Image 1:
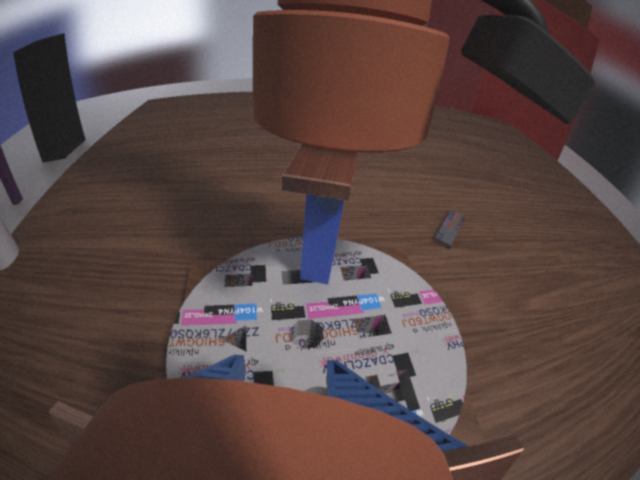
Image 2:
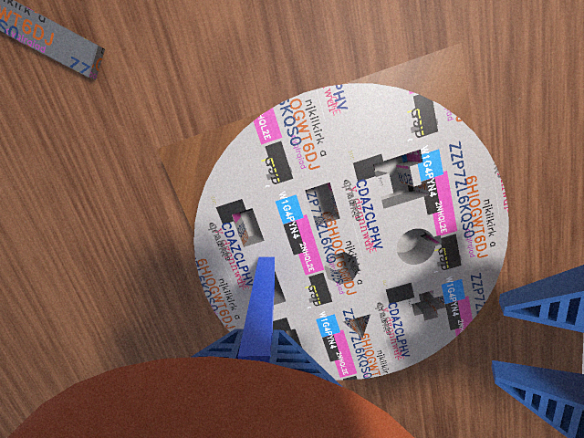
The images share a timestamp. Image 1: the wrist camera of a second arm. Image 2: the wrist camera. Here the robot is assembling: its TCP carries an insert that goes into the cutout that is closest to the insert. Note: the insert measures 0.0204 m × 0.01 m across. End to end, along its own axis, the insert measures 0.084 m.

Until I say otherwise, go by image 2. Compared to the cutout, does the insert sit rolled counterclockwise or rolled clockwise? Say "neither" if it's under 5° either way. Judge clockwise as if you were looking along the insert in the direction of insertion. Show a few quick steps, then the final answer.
Across its tip, its midline runs from (258, 271) to (274, 272)
Matched to the cutout, that would run from (259, 274) to (274, 269)
So it's rolled about 20° clockwise
Answer: clockwise

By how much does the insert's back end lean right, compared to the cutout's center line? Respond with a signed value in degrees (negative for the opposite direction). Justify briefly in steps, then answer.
Tip at (266, 272)
50 mm back along its center line: (261, 319)
If it were straight, that would be at (255, 322)
The difference has a component of 5.1 px right
At about 2.25 px/mm, that's 5.1 / 2.25 = 2.3 mm
Its back end leans asin(2.3 / 50) = 3° that way, so its tip points left
Answer: +3

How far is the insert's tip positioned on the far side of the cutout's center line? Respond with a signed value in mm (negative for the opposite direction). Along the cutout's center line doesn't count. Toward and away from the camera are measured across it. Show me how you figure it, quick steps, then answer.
Image 2: tip at (266, 272), cutout at (271, 289)
Image 1: tip at (315, 276), cutout at (298, 276)
Let g be the gap along the axis, d the offset away from image 2's camera, and s the offset to the right in image 2
s ≈ -4.8 mm
In image 2 it looks -9.8 mm out along the axis: 0.5 g + 0.87 d + 0.02 s = -9.8
In image 1 it looks 12.5 mm across the axis (right is positive): -0.93 d - 0.36 s = 12.5
Solving: g = 0.7 mm, d = -11.6 mm
Answer: -11.6

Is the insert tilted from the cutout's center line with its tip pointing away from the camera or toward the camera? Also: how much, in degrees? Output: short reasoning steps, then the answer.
If it were straight, the insert would be seen about 27° from end-on
It's seen about 25° from end-on
Its back end leans 27 - 25 = 2° toward the camera, so its tip points away from the camera
Answer: 2° away
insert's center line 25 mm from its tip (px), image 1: (318, 253)
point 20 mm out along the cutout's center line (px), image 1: (298, 257)
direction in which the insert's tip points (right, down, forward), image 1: [-0.09, 0.70, 0.71]
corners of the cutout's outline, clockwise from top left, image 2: (255, 276), (274, 270), (286, 301), (267, 306)
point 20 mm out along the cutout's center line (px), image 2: (268, 306)
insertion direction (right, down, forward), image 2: [0.00, -0.25, 0.97]
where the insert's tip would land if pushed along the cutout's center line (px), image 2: (266, 271)
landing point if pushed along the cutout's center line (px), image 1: (315, 277)

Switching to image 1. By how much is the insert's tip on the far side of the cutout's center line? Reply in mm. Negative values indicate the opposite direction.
+0.9
